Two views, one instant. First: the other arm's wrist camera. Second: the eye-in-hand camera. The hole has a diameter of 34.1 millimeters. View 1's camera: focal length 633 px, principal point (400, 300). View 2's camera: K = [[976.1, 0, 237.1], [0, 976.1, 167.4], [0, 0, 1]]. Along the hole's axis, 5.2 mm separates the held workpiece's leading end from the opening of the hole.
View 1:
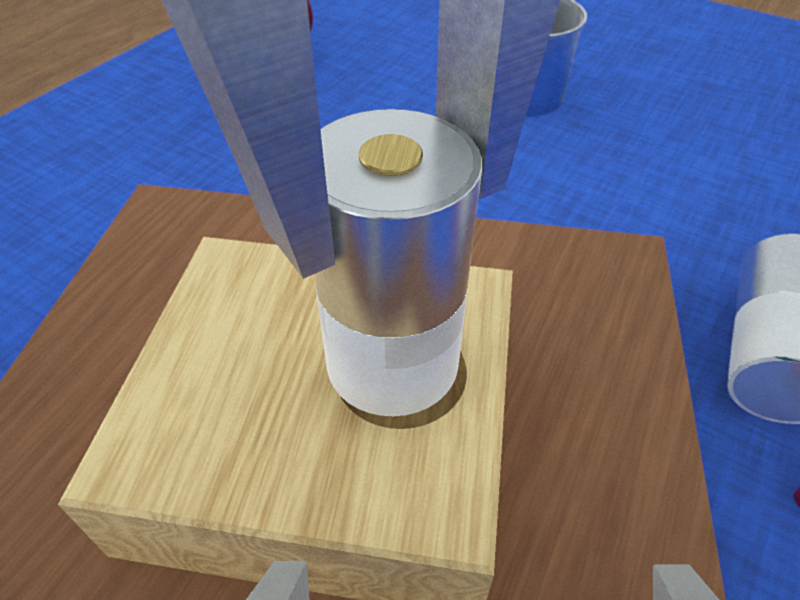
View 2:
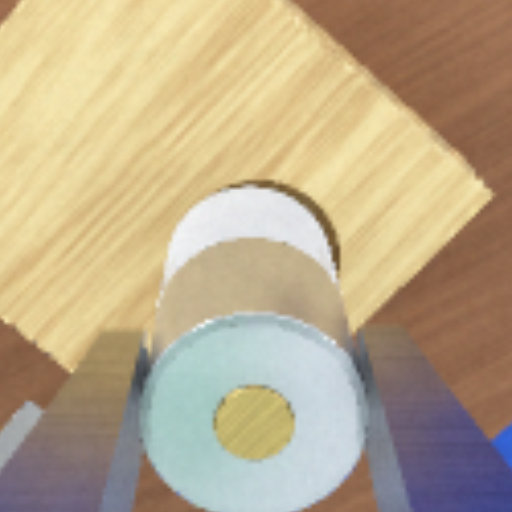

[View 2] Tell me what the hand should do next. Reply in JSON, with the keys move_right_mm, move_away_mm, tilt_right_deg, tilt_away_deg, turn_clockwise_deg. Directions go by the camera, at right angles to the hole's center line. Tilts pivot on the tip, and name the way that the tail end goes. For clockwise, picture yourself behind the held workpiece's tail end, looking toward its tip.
{"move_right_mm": 1.9, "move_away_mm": 0.8, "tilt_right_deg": -1, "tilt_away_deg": 0, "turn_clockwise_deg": 0}
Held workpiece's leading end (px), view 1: (392, 360)
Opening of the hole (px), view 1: (400, 370)
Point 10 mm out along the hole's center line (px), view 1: (400, 347)
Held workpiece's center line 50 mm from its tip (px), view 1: (391, 205)
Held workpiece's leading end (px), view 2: (249, 264)
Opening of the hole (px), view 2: (258, 258)
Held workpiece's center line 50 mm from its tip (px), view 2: (252, 383)
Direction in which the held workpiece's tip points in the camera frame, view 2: [0.00, -0.27, 0.96]
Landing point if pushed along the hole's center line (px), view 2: (249, 255)
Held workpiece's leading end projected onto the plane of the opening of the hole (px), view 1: (392, 372)
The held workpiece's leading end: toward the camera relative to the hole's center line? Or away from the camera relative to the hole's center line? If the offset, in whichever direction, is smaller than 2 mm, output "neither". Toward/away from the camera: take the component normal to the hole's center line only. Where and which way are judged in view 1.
neither
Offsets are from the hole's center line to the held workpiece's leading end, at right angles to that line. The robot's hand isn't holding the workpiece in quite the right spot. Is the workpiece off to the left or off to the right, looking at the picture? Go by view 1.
It's off to the left.
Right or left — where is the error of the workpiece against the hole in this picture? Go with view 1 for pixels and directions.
Left
